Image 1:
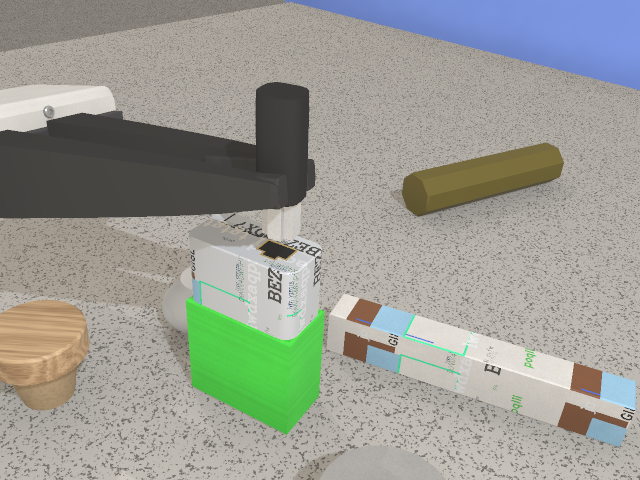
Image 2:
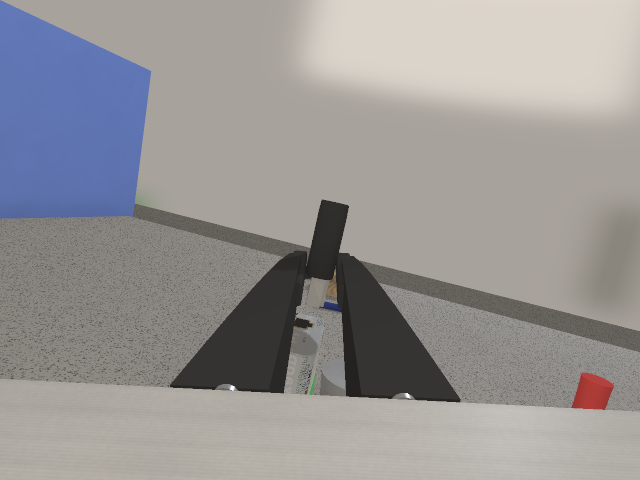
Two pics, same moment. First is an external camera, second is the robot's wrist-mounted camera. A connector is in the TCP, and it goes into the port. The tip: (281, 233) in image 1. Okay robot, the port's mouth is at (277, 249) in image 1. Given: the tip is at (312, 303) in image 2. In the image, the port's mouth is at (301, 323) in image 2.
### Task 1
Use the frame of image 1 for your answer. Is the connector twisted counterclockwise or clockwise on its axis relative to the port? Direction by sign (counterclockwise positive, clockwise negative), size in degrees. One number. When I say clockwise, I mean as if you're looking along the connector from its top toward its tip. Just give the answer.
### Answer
7

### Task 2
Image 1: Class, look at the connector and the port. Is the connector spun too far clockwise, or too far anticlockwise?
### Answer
anticlockwise

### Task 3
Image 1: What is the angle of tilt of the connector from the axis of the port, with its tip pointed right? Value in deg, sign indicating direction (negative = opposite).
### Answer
1

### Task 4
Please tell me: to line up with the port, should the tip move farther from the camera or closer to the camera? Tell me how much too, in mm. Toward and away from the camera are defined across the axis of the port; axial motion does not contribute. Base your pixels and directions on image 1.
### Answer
5 mm farther

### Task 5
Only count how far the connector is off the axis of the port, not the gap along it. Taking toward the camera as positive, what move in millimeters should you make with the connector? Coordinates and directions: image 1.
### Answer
-5 mm
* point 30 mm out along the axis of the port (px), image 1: (278, 175)
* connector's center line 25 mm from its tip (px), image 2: (323, 255)
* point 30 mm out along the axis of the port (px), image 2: (312, 265)
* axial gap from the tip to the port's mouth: 10 mm
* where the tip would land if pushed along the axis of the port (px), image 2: (308, 322)
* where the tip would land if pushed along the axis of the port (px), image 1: (280, 257)
